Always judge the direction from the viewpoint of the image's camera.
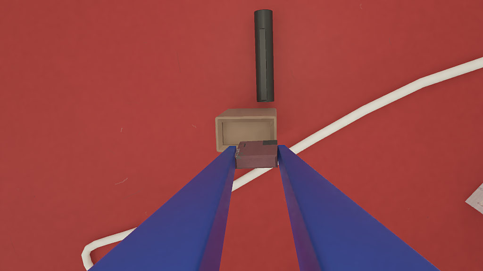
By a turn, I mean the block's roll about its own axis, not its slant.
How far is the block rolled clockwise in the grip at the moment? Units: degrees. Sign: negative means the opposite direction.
-3
